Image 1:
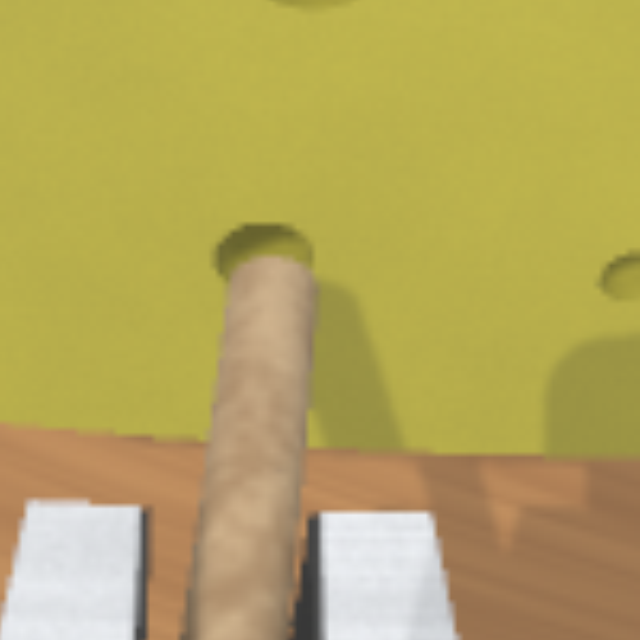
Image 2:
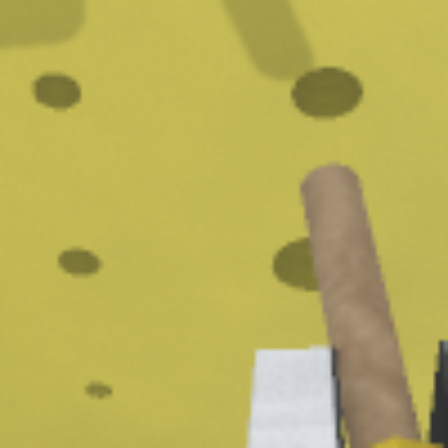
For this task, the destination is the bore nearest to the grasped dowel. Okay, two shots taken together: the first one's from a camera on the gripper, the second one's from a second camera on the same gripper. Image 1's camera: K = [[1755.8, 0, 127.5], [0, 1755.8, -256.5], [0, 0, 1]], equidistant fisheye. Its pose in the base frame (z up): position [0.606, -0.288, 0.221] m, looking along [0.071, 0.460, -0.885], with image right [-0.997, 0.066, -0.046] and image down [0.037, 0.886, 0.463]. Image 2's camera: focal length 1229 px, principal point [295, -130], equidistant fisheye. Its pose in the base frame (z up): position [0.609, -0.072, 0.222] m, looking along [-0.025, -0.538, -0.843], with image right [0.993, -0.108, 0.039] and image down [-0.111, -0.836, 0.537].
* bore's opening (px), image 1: [263, 258]
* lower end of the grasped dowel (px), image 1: [274, 284]
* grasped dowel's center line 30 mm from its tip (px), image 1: [240, 585]
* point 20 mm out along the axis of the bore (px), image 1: [266, 429]
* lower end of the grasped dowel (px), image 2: [329, 183]
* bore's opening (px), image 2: [327, 93]
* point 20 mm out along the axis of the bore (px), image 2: [337, 212]
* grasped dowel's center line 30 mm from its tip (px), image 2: [371, 377]
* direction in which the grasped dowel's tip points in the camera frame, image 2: [-0.13, -0.50, 0.85]
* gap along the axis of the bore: 10 mm
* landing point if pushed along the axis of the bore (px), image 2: [325, 129]
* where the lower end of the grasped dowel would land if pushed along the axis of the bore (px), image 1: [271, 206]
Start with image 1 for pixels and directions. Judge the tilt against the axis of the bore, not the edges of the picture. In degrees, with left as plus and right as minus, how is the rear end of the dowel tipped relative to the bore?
+5°
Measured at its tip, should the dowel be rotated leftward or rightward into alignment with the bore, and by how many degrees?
Leftward, 5°
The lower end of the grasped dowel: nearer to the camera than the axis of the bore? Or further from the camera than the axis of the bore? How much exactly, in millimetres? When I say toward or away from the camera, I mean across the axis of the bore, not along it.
nearer, 6 mm
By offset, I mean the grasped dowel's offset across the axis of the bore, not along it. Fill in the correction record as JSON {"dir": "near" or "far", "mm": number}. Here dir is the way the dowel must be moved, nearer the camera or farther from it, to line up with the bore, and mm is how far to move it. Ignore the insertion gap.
{"dir": "far", "mm": 6}
